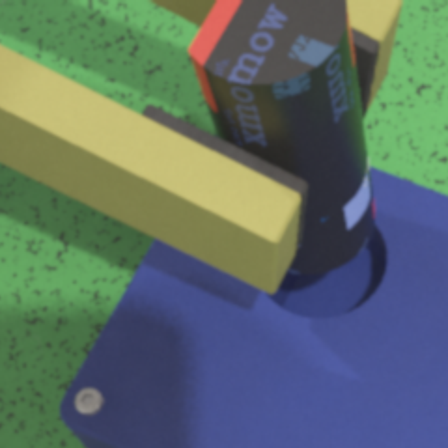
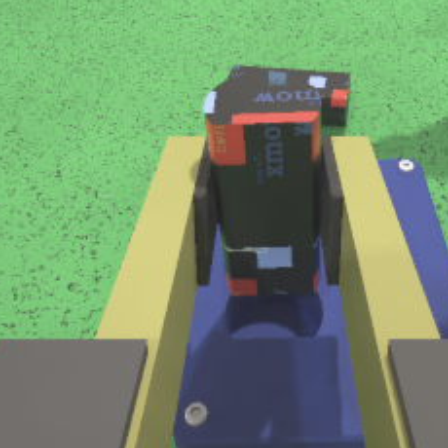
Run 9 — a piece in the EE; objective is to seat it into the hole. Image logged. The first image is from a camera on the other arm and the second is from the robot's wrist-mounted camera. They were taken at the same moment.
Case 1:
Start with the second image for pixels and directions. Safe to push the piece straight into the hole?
Yes. It's lined up and straight, so guide it straight in.
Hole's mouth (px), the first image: [321, 258]
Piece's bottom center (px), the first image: [310, 216]
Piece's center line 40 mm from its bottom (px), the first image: [274, 60]
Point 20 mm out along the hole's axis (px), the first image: [307, 198]
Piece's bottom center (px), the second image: [273, 271]
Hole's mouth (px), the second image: [274, 310]
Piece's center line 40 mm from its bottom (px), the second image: [264, 140]
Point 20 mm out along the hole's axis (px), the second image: [270, 257]
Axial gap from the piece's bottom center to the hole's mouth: 14.9 mm
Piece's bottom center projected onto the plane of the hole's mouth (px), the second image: [275, 310]
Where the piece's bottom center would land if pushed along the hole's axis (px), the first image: [321, 260]
